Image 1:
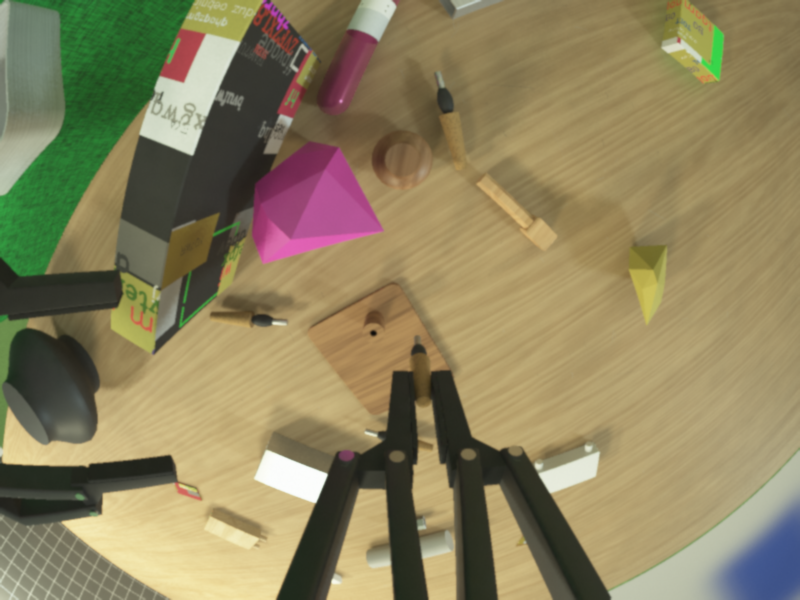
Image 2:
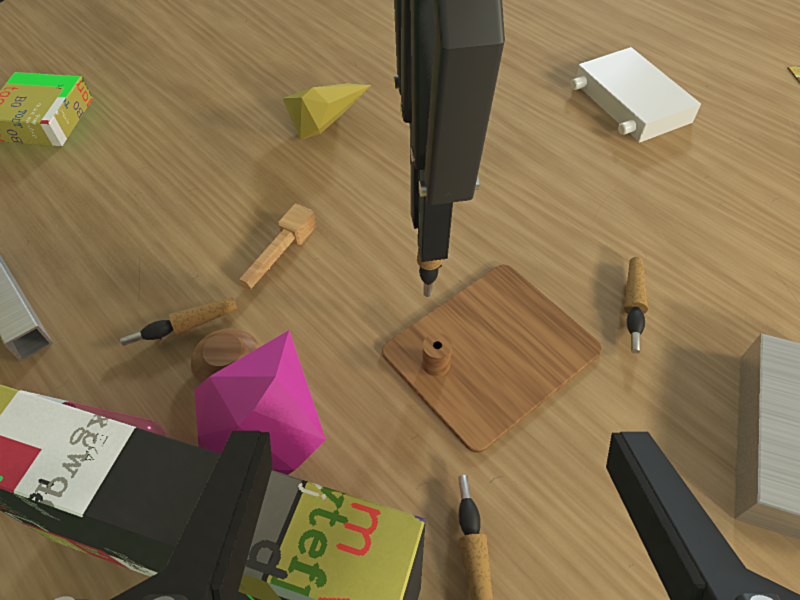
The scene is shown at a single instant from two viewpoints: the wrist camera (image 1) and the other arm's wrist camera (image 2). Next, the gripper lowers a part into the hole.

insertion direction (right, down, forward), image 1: [-0.01, -0.39, 0.92]
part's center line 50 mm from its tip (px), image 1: [423, 399]
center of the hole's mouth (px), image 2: [437, 345]
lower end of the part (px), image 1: [417, 337]
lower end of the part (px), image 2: [427, 293]
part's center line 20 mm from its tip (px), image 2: [429, 264]
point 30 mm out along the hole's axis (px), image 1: [369, 364]
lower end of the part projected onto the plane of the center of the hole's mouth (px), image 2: [427, 300]
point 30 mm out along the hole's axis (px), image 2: [440, 303]
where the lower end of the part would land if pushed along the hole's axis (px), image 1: [416, 333]
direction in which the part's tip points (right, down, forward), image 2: [0.00, 0.58, 0.81]
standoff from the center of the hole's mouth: 0.005 m
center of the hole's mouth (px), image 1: [373, 333]
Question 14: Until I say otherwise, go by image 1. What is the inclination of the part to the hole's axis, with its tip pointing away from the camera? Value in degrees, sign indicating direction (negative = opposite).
0
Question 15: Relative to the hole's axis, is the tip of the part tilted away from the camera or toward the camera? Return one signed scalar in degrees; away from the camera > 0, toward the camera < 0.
0
